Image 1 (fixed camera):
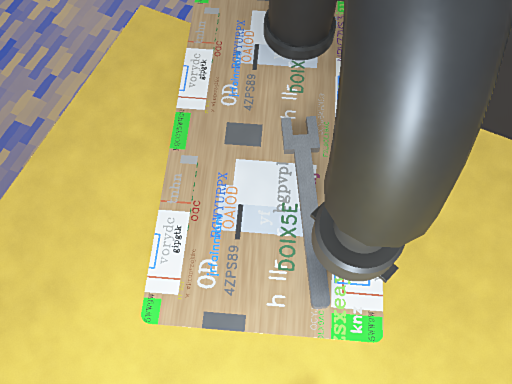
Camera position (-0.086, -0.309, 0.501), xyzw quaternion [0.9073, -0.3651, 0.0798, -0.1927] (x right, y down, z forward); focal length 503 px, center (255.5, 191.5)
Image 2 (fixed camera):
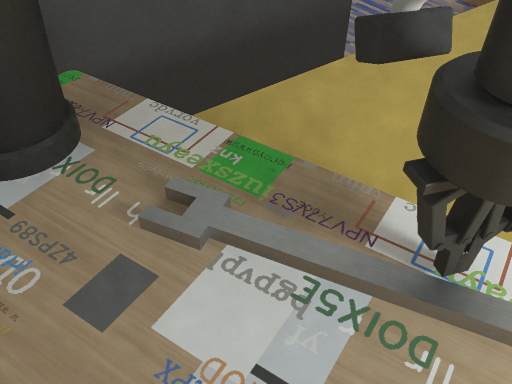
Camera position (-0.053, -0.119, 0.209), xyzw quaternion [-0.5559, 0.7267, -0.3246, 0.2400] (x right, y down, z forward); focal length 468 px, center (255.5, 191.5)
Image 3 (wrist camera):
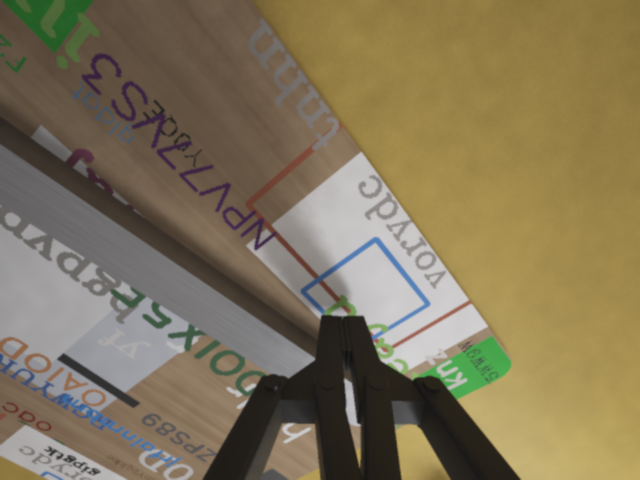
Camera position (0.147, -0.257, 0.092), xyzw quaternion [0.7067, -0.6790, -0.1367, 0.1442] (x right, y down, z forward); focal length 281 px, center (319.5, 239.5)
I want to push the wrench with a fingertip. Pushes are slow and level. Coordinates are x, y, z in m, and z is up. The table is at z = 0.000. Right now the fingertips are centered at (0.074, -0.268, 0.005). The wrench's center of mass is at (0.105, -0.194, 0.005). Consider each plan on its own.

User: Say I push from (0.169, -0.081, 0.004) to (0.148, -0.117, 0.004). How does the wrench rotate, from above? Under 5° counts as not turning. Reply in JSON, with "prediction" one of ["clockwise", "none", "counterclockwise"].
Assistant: {"prediction": "none"}

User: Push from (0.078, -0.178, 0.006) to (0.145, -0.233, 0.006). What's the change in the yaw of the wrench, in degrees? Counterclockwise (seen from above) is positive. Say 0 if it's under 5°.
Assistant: 37

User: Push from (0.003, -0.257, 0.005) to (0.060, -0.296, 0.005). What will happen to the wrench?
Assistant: It slides, and turns counterclockwise by about 15° (seen from above).
